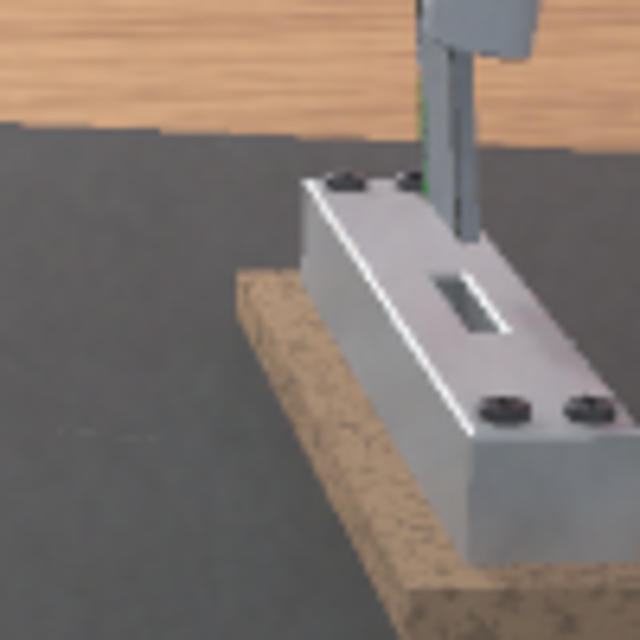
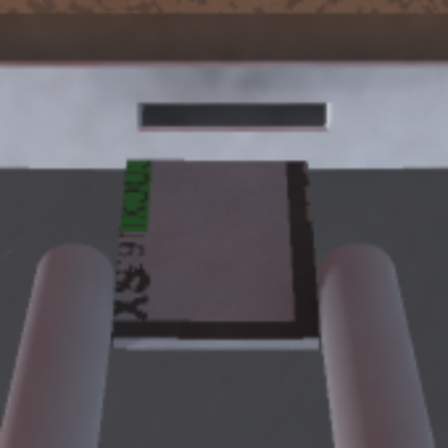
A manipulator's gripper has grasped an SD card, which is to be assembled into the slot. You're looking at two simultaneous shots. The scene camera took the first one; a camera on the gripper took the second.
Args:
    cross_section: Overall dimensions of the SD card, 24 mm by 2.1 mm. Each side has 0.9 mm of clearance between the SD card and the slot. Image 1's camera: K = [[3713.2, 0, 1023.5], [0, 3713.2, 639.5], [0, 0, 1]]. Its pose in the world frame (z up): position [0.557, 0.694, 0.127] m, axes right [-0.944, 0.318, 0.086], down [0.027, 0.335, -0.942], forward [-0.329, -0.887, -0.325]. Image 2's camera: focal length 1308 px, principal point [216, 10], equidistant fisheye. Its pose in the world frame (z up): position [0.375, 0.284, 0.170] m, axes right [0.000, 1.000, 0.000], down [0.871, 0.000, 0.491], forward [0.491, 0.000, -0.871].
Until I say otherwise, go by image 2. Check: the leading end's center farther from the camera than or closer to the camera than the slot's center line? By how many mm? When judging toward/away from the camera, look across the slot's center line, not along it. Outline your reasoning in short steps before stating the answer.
Image 2: leading end at [216, 165], slot at [233, 117]
Image 1: leading end at [450, 219], slot at [466, 301]
Let g be the gap along the axis, d the offset away from image 2's camera, and s the offset to the right in image 2
s ≈ -2.4 mm
In image 2 it looks 6.4 mm out along the axis: 0.56 g + 0.83 d + 0.01 s = 6.4
In image 1 it looks 9.1 mm out along the axis: 0.97 g - 0.05 d - 0.24 s = 9.1
Solving: g = 8.9 mm, d = 1.7 mm
Answer: 1.7 mm farther
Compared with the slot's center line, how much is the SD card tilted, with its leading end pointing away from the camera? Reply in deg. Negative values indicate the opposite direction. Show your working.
If it were straight, the SD card would be seen about 36° from end-on
It's seen about 40° from end-on
Its back end leans 40 - 36 = 4° farther from the camera, so its leading end points closer to the camera
Answer: -4
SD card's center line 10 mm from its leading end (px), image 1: [447, 132]
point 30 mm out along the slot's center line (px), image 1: [476, 38]
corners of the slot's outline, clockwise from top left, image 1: [430, 272], [462, 273], [505, 330], [471, 330]
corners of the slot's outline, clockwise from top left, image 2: [140, 105], [327, 105], [326, 128], [141, 128]
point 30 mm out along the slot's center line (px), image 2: [236, 257]
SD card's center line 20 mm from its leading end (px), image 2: [216, 271]
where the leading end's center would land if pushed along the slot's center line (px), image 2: [216, 127]
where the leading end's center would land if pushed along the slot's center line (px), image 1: [447, 295]
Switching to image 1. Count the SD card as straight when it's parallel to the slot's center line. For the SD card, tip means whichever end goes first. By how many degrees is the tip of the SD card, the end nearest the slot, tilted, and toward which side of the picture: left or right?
4° to the right
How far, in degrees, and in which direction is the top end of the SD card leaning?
4° to the left
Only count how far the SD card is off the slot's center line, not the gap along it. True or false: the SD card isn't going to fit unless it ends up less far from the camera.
True
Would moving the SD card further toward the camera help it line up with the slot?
Yes
